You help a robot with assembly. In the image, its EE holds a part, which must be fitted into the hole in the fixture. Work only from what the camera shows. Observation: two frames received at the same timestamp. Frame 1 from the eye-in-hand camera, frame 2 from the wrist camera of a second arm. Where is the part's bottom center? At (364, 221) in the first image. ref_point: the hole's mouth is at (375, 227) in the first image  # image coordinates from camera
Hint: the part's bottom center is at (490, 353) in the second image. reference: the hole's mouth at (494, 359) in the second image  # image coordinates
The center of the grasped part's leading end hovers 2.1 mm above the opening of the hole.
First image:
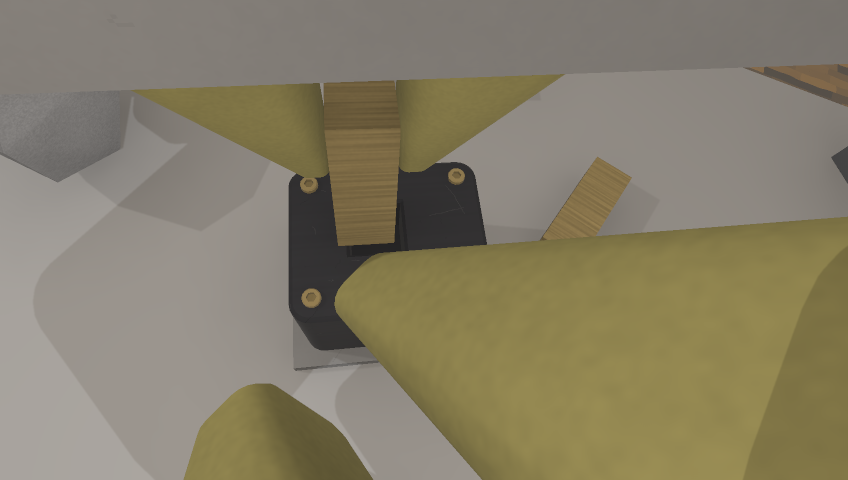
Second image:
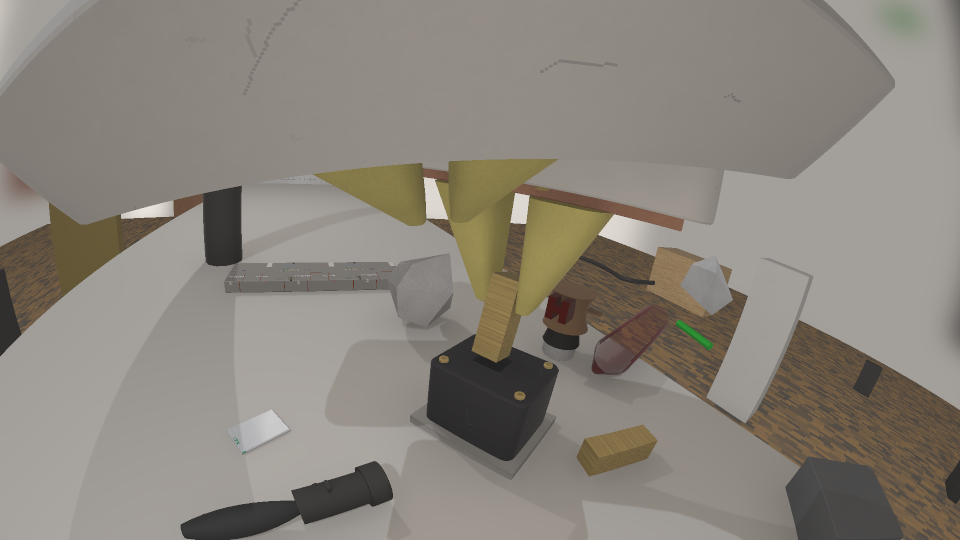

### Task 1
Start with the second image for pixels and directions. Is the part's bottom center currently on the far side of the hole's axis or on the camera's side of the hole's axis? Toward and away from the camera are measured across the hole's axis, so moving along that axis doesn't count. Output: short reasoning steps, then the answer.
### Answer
The second image: bottom at (490, 353), hole at (494, 359)
The first image: bottom at (364, 221), hole at (375, 227)
Let g be the gap along the axis, d the offset away from the second image's camera, and s the offset to the right in the second image
s ≈ -2.1 mm
In the second image it looks 2.7 mm out along the axis: 0.85 g + 0.52 d = 2.7
In the first image it looks 1.4 mm out along the axis: 0.43 g + 0.8 d + 0.42 s = 1.4
Solving: g = 2.1 mm, d = 1.7 mm
Answer: far side

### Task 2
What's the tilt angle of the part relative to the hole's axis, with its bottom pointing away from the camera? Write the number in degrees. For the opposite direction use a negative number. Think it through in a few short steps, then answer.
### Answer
Bottom at (490, 353)
30 mm back along its center line: (508, 292)
If it were straight, that would be at (501, 294)
The difference has a component of 3.2 px away from the camera
At about 0.79 px/mm, that's 3.2 / 0.79 = 4.1 mm
Its tail end leans asin(4.1 / 30) = 8° that way, so its bottom points towards the camera
Answer: -8

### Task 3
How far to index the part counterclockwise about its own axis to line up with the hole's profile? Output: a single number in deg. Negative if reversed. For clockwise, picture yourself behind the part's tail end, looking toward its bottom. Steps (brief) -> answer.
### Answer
Across its bottom, its midline runs from (478, 347) to (503, 359)
Matched to the hole, that would run from (478, 347) to (503, 359)
So it's rolled about 0°
Answer: 0

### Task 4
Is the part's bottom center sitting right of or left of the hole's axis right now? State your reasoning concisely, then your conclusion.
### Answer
Bottom at (490, 353), hole at (494, 359)
Gap along the axis ≈ 2.1 mm
Pushed straight in, it lands at (490, 357)
Its miss has a component of 4.5 px left
Scale that way ≈ 2.15 px/mm
Offset = 4.5 / 2.15 = 2.1 mm
Answer: left

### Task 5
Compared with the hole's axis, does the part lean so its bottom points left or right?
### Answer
left

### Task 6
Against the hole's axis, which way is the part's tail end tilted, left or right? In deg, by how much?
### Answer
right, 5°
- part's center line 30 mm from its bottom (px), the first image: (361, 133)
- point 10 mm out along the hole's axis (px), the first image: (375, 208)
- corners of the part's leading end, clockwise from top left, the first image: (336, 201), (389, 199), (394, 242), (338, 246)
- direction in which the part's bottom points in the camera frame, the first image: [-0.08, 0.54, 0.83]
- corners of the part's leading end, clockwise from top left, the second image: (471, 350), (485, 344), (509, 355), (496, 362)
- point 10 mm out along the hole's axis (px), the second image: (497, 341)
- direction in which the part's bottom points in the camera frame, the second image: [-0.25, 0.95, 0.17]
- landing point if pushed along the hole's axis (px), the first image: (365, 225)

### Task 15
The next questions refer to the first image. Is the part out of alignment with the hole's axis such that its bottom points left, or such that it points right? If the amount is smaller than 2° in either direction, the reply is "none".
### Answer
none
